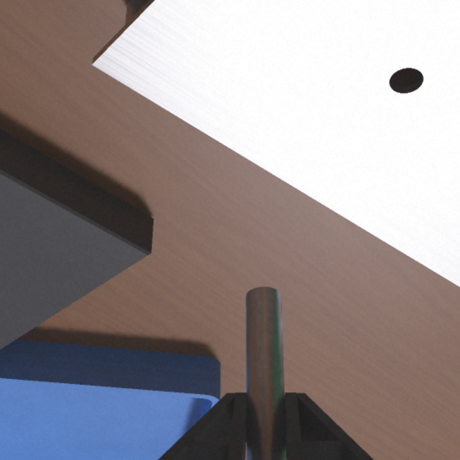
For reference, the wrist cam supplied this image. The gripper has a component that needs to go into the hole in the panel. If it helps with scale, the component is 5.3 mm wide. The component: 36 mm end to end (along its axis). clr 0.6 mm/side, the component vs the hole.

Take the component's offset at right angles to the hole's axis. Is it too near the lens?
Yes
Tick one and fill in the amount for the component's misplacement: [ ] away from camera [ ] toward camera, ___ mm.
Toward camera, 9.8 mm
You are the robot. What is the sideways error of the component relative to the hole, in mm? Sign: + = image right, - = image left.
-26.3 mm
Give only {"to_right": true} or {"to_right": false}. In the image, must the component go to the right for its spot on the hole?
{"to_right": true}
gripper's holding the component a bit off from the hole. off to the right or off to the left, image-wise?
to the left
